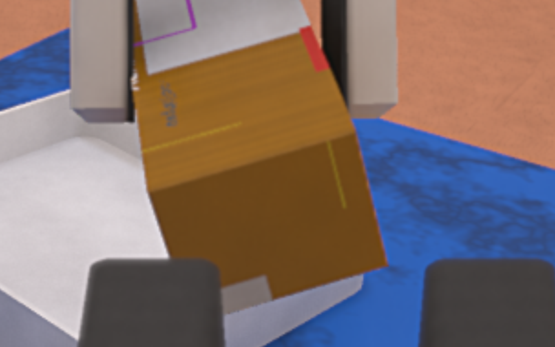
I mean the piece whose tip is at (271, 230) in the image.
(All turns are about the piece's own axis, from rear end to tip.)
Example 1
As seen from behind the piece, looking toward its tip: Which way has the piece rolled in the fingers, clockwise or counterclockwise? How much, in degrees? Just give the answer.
17° clockwise

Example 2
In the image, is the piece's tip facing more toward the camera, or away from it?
Toward

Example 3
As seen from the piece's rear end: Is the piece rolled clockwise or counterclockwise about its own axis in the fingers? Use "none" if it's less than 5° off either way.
Clockwise

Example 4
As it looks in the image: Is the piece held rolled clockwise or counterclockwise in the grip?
Counterclockwise
